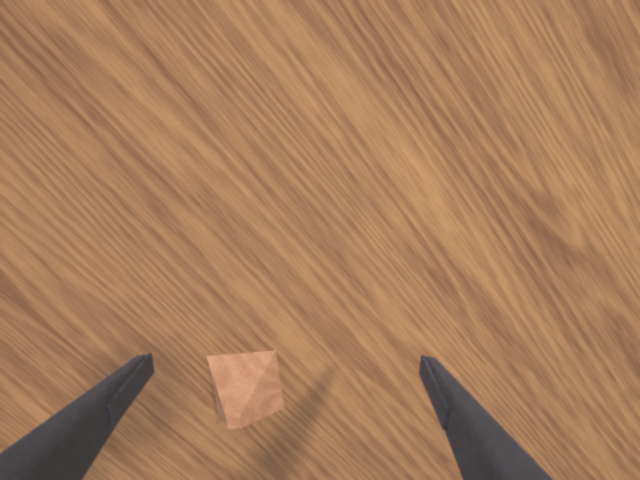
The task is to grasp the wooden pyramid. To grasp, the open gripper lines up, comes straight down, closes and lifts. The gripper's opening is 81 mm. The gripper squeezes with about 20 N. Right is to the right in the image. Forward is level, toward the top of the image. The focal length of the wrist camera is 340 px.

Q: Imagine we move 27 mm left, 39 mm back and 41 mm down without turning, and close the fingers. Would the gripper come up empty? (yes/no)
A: yes

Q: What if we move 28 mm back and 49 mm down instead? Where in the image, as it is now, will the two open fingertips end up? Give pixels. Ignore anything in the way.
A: (211, 348) and (385, 349)

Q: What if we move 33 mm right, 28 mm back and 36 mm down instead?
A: (279, 365) and (467, 367)
